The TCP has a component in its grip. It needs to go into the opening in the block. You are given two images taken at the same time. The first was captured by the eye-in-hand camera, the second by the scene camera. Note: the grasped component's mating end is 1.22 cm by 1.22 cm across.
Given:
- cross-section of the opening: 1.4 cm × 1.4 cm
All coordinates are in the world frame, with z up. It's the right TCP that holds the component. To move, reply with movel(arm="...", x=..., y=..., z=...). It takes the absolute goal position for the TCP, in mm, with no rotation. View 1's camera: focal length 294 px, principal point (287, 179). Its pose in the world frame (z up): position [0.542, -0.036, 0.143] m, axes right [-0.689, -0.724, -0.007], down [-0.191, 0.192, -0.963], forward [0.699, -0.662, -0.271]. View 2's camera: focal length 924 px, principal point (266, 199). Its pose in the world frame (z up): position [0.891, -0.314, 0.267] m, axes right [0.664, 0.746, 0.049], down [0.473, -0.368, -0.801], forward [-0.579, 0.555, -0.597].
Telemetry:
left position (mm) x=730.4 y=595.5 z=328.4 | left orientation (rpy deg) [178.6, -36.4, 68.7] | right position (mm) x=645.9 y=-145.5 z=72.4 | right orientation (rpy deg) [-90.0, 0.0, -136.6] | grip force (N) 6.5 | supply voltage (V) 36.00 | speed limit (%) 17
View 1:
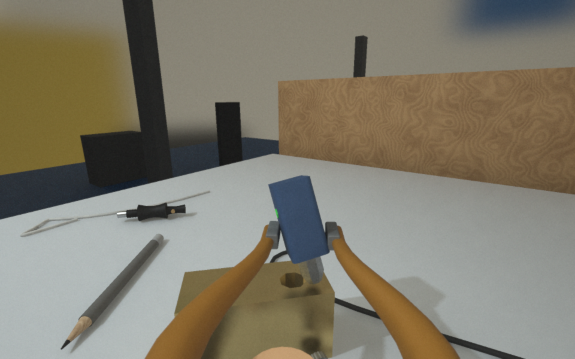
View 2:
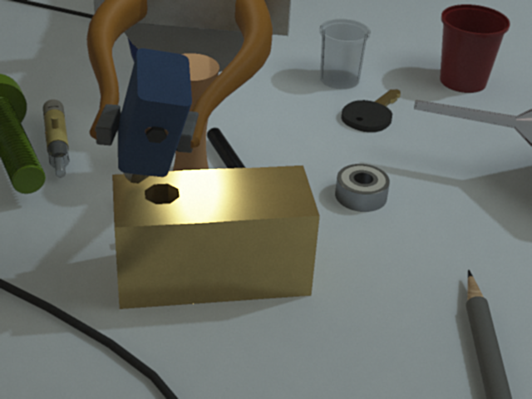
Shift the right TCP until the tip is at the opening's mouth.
movel(arm="right", x=658.6, y=-141.0, z=69.0)
